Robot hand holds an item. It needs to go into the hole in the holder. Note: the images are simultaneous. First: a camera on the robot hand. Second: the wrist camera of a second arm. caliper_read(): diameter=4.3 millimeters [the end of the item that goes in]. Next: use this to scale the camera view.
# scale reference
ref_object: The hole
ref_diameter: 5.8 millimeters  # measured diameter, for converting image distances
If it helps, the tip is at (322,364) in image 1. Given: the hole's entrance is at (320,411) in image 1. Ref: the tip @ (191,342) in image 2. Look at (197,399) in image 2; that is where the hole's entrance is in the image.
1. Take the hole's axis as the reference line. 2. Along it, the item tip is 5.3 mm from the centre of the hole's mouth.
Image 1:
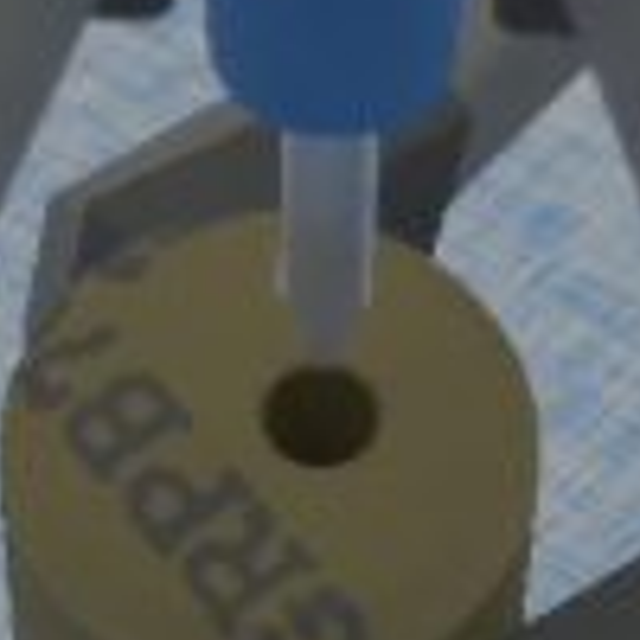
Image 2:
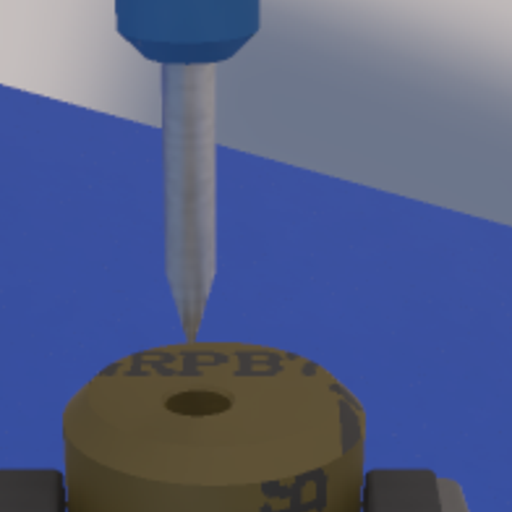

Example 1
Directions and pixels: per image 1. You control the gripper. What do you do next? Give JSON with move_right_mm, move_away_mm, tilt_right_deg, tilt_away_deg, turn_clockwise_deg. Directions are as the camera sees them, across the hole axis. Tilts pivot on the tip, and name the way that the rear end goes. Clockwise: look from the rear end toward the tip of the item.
{"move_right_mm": 0.0, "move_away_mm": 0.7, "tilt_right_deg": 0, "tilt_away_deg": 0, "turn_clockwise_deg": 0}

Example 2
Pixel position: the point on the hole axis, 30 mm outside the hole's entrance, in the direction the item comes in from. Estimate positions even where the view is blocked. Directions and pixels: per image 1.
(332,36)

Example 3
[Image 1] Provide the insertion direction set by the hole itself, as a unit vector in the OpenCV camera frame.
[-0.02, 0.72, 0.69]

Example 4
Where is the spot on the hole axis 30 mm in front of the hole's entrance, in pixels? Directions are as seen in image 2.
(195,45)

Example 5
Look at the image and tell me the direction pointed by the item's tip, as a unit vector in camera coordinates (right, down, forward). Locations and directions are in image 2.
[0.00, 0.86, 0.50]

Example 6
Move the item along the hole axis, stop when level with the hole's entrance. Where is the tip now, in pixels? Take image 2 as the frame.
(191,397)

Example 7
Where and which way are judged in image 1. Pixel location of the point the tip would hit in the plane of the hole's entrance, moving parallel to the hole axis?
(320,423)
